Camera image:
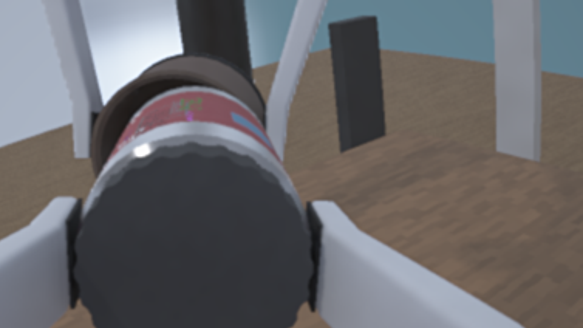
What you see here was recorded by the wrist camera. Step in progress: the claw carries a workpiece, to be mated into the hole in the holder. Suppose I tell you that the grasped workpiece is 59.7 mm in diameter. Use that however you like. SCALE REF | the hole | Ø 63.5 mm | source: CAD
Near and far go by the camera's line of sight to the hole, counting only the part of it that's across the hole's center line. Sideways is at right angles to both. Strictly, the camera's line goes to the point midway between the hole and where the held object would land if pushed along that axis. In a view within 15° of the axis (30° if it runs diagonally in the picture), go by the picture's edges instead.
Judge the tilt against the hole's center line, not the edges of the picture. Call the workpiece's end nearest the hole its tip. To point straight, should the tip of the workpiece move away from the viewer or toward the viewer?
toward
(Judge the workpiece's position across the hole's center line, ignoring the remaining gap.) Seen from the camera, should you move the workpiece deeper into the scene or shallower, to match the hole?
Deeper
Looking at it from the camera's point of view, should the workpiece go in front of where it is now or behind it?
behind
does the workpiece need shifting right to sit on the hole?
no
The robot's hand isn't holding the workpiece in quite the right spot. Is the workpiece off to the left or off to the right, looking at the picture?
It's off to the right.
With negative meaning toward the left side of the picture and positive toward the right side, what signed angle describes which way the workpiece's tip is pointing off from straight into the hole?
-6°
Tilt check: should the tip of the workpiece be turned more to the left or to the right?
right
